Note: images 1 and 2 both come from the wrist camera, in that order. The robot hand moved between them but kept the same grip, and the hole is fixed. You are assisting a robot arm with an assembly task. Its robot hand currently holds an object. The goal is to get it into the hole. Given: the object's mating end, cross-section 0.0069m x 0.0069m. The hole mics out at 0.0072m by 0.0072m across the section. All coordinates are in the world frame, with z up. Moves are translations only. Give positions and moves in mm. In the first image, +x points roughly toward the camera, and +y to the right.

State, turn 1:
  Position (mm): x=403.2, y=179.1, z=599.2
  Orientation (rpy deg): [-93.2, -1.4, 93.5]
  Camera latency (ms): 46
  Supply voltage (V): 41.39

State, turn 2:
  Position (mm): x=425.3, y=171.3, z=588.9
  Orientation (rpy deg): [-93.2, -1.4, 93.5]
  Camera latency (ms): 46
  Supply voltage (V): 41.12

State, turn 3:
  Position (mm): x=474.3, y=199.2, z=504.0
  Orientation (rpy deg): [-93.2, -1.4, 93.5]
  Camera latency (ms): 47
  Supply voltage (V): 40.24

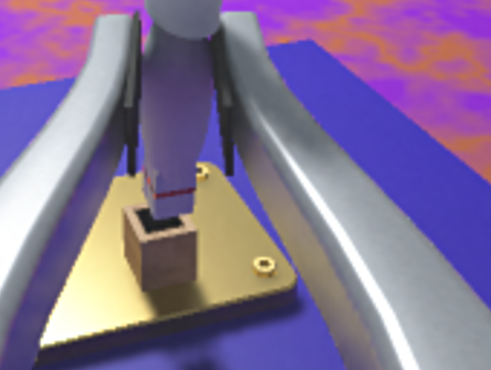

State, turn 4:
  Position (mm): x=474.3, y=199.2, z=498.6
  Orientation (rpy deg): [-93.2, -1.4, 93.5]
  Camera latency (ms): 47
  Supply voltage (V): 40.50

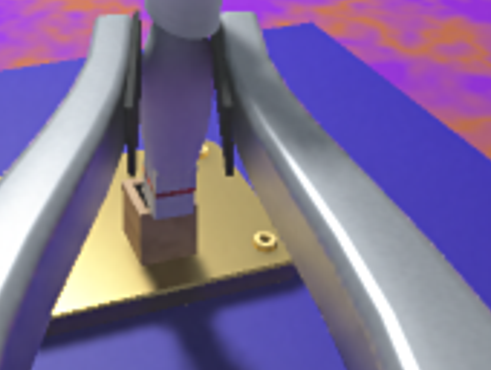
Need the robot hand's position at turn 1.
x=403.2, y=179.1, z=599.2
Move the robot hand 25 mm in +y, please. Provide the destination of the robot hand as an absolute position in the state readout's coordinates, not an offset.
x=474.3, y=224.2, z=498.6
